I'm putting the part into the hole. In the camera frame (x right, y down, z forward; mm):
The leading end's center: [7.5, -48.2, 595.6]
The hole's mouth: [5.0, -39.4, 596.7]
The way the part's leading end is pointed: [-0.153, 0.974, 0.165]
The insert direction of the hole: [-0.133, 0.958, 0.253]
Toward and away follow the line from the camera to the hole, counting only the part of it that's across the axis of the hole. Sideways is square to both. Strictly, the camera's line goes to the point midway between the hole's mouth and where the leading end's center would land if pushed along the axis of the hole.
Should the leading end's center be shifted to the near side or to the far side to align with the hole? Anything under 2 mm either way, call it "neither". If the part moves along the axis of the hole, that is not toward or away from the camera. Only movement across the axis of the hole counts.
neither
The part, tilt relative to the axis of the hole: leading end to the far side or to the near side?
Near side
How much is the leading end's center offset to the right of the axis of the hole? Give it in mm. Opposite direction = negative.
+1.3
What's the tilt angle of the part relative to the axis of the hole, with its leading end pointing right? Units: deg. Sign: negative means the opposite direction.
-1.0
